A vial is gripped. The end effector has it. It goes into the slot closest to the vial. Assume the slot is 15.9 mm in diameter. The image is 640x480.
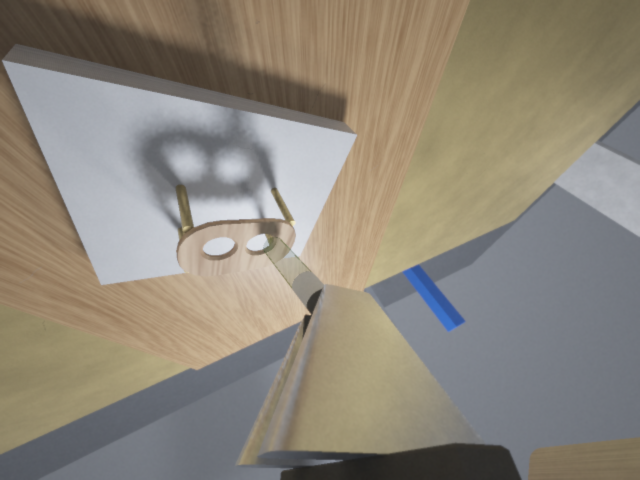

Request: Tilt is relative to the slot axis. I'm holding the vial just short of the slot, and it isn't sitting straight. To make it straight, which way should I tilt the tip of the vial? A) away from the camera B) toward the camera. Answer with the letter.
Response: B
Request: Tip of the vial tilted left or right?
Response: Left
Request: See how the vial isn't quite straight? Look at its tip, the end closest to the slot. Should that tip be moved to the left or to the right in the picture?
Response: Right
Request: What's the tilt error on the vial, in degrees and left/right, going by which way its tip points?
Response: 9° left
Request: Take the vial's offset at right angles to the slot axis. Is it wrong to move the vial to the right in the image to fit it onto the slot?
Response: Yes
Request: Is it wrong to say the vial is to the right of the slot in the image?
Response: No
